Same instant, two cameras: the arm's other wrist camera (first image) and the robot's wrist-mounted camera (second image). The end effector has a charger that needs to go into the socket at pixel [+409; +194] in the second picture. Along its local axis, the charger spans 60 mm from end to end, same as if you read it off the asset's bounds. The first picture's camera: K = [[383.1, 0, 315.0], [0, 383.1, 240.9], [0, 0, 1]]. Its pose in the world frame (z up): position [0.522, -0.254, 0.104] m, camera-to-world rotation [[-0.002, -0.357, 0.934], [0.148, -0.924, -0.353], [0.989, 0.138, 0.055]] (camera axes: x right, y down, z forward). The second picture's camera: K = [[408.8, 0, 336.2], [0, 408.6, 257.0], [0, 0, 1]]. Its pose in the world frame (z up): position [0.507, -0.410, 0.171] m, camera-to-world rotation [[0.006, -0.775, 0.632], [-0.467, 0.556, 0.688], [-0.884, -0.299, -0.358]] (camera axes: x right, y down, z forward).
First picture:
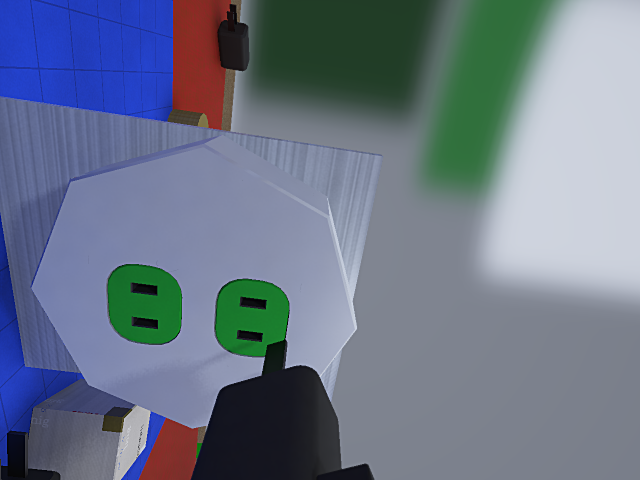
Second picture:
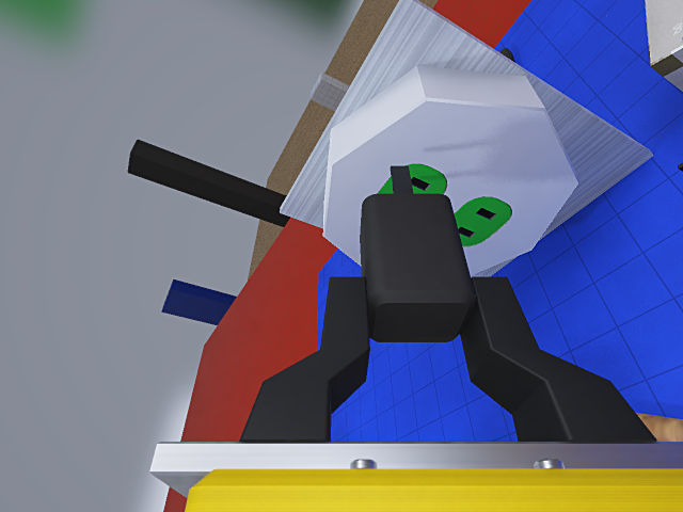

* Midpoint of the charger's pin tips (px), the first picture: [284, 358]
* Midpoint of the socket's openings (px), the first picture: [251, 319]
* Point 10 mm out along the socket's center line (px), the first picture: [246, 338]
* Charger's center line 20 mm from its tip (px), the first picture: [279, 407]
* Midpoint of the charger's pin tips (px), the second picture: [397, 180]
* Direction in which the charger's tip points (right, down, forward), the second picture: [0.00, -0.77, 0.64]
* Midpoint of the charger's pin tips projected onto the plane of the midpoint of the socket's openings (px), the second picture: [395, 168]
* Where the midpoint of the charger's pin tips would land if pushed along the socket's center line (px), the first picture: [286, 345]
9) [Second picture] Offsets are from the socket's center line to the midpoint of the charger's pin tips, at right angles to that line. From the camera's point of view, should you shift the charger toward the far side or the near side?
The far side
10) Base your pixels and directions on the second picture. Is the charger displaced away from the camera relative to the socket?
No
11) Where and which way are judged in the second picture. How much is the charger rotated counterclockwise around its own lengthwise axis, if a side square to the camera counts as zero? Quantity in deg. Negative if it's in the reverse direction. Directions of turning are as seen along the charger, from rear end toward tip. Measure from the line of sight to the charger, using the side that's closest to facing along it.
-13
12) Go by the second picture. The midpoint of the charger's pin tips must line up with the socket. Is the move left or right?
Right
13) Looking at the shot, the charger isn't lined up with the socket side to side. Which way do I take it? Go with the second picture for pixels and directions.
Right
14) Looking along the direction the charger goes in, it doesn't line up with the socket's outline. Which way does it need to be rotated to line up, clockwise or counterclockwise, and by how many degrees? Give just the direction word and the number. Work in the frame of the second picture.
clockwise 28
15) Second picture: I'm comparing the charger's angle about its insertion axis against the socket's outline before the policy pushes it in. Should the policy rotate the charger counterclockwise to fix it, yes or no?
No.
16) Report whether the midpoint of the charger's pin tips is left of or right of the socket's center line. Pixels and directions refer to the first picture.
Right
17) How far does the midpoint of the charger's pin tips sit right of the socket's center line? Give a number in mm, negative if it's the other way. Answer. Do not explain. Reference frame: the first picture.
12.9
